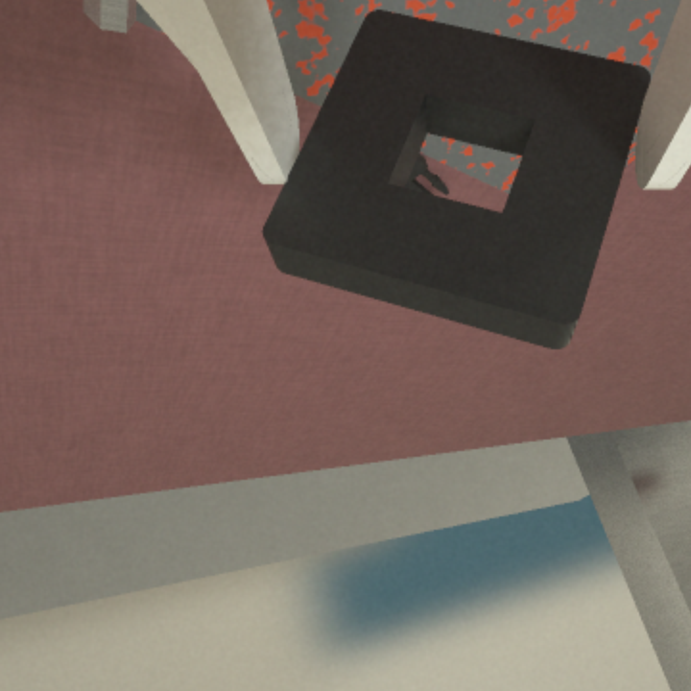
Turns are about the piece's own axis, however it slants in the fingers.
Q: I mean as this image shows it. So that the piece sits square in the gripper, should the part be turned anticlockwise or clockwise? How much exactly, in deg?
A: 16° anticlockwise
